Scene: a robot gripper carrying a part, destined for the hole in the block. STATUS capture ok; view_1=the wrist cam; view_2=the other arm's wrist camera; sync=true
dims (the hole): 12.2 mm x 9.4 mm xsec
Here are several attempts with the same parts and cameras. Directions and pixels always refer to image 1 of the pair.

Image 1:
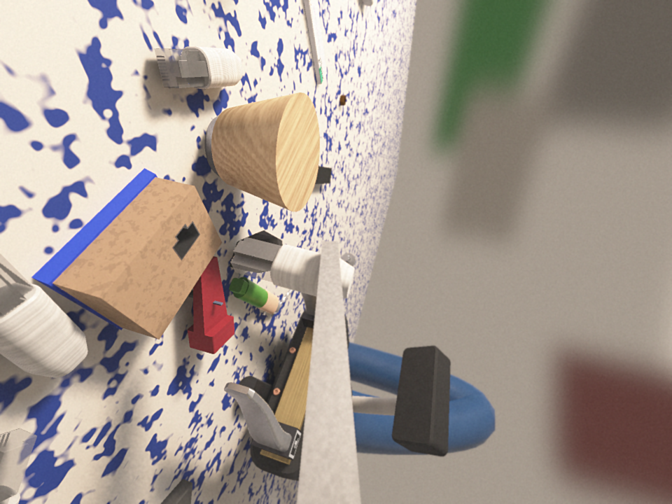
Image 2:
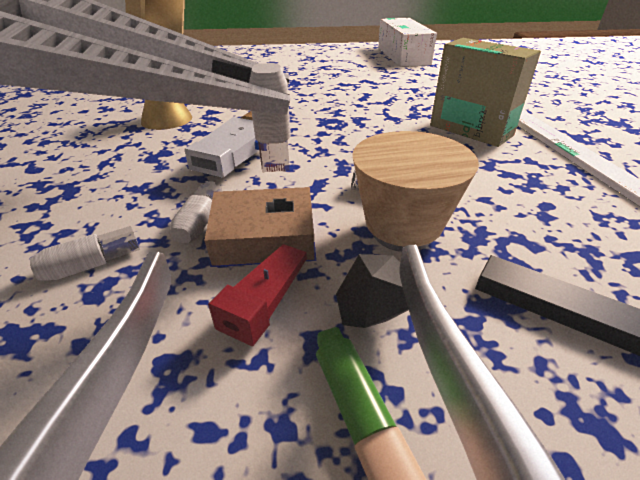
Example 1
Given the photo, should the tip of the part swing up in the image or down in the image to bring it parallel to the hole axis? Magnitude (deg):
0°
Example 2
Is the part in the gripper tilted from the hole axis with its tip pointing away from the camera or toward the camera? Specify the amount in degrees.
0°
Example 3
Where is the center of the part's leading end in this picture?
(240, 254)

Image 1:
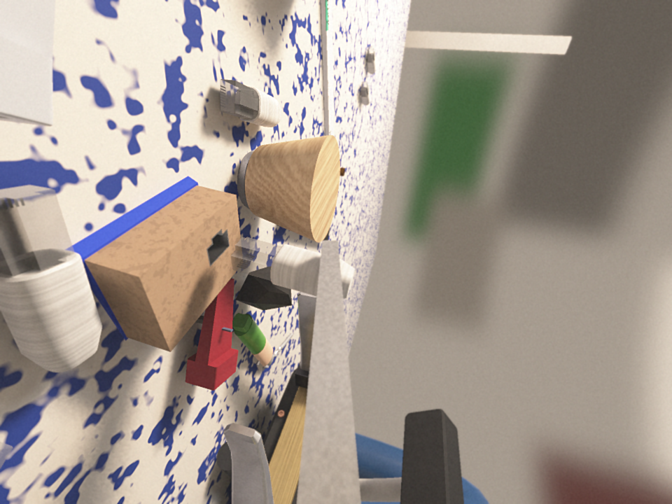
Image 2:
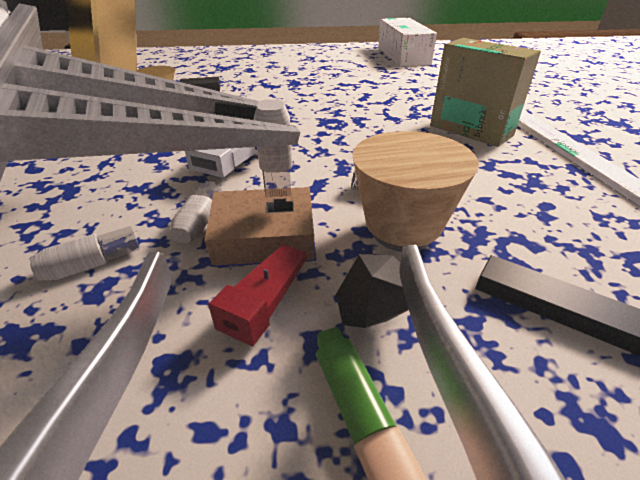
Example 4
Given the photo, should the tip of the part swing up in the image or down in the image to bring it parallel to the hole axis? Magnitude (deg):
0°
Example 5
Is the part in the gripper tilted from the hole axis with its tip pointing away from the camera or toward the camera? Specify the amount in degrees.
0°
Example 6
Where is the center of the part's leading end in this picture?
(239, 252)

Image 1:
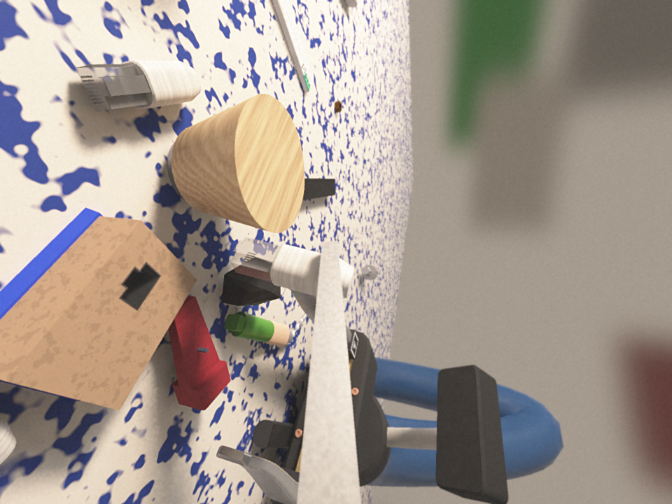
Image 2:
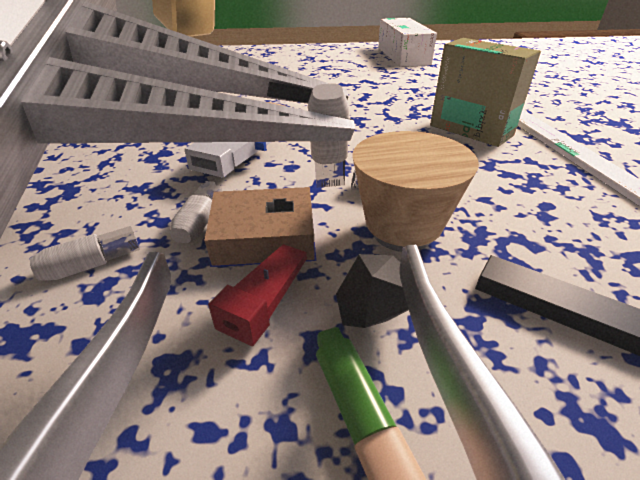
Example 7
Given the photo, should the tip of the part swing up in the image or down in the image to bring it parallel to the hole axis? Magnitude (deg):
7° down
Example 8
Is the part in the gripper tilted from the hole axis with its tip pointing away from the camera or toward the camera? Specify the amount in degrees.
6° toward
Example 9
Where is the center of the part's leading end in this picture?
(240, 254)

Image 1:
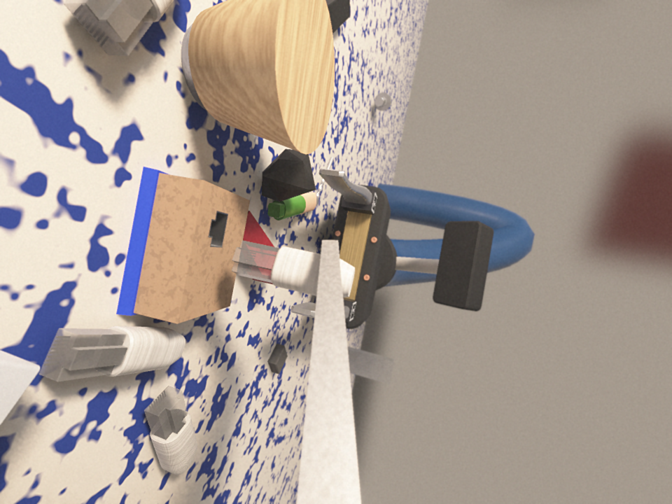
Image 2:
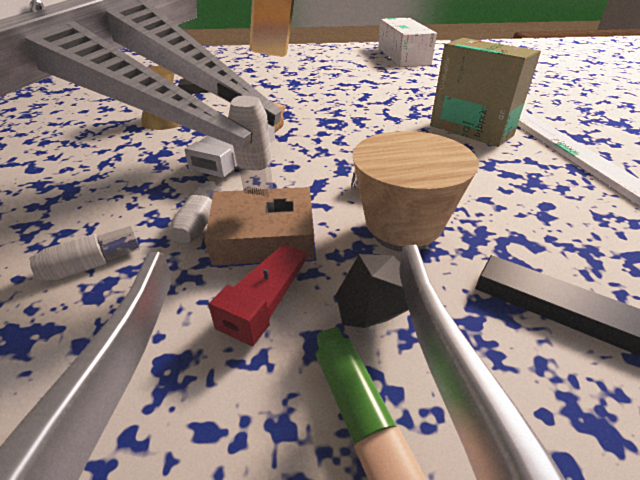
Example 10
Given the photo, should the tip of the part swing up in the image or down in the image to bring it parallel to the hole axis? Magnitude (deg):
1° down
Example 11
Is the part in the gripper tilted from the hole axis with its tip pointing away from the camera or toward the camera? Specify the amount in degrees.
0°
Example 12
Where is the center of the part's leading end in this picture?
(240, 257)

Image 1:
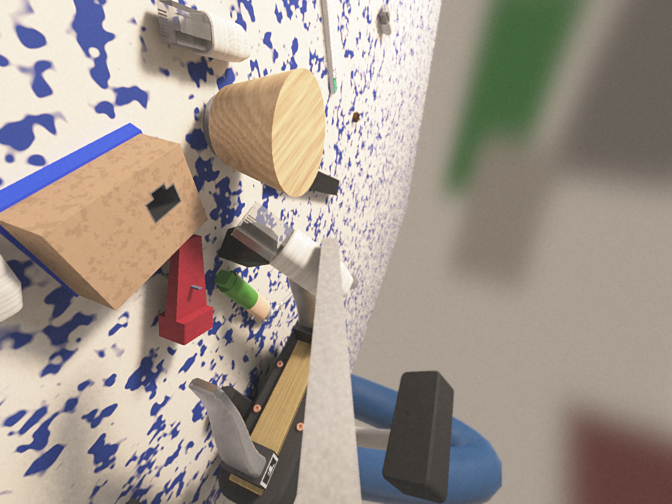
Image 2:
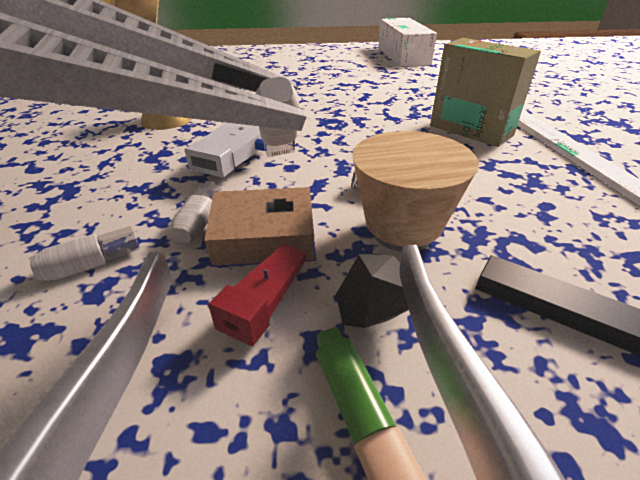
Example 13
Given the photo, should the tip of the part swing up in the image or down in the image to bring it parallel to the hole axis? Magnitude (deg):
19° down
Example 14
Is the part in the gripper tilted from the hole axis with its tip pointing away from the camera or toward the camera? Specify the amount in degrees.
29° toward
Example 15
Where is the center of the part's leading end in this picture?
(243, 217)
